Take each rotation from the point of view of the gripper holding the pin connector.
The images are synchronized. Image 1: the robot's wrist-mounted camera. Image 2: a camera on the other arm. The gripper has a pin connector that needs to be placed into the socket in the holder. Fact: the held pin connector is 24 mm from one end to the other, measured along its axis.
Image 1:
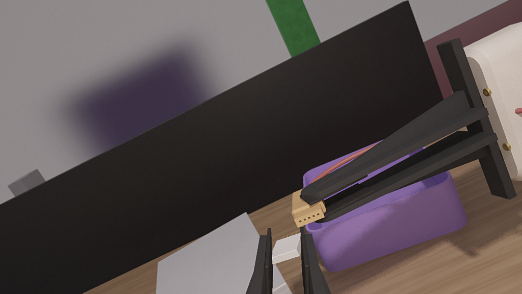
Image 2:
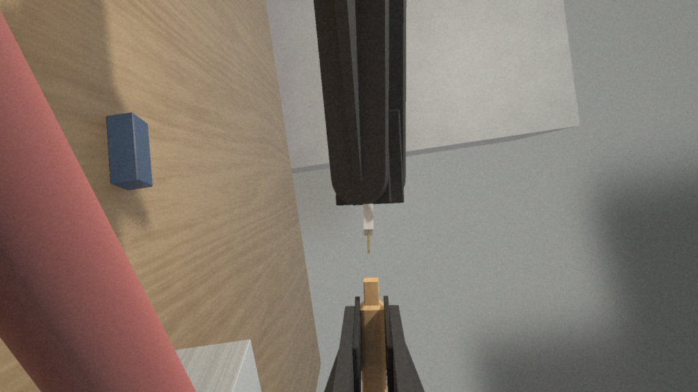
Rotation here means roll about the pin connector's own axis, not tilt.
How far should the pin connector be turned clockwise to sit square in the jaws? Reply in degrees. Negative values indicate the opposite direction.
23
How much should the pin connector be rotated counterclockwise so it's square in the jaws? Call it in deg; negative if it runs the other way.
-23
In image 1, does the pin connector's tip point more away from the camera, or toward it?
Away
